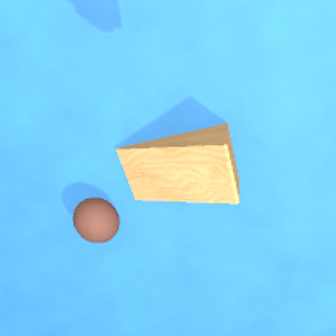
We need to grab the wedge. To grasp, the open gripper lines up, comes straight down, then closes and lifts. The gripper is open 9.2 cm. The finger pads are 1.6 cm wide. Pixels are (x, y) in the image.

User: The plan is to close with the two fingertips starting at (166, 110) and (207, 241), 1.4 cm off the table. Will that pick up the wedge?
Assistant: Yes
